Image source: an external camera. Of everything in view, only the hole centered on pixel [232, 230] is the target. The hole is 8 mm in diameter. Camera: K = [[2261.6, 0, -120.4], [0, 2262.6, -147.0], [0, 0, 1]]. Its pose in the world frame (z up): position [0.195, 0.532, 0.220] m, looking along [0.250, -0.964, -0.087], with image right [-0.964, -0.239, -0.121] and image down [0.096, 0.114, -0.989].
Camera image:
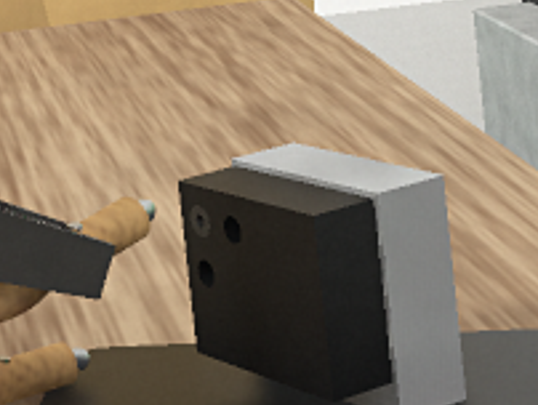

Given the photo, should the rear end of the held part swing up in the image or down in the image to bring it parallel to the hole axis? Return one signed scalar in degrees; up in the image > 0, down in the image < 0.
12
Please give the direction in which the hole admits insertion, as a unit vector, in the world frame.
[-0.75, -0.67, 0.00]
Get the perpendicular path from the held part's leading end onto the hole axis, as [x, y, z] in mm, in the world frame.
[-2.1, 2.4, -11.3]
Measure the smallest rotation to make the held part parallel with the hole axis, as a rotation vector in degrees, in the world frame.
[6, -7, -12]
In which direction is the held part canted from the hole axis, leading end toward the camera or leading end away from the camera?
Away
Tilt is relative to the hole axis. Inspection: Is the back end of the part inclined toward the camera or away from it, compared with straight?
The back end is inclined 9° toward the camera.
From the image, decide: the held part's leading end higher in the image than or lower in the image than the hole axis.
Higher
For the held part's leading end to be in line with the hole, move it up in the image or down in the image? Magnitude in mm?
Down, 11.8 mm
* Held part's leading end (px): (149, 207)
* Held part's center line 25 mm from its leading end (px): (87, 245)
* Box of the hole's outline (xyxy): [223, 216, 241, 244]
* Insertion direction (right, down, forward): [0.88, -0.15, 0.46]
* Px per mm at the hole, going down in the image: 3.7
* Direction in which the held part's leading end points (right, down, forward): [0.73, -0.30, 0.61]
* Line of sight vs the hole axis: 56°
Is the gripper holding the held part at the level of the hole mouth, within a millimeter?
No
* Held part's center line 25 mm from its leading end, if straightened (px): (72, 228)
